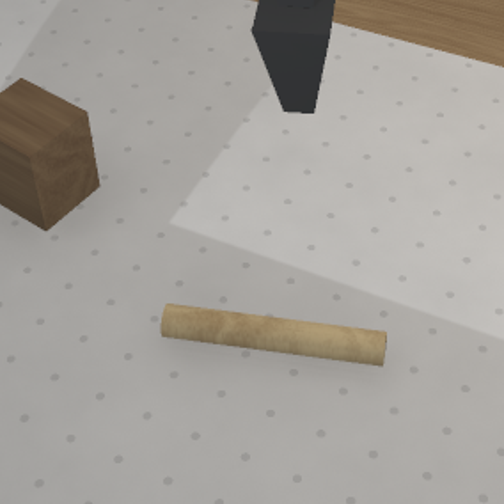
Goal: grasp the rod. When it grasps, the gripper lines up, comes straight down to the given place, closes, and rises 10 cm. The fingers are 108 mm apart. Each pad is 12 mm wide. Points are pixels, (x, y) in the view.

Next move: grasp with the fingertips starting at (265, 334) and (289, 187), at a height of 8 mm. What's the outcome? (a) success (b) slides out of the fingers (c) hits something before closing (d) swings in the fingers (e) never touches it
c
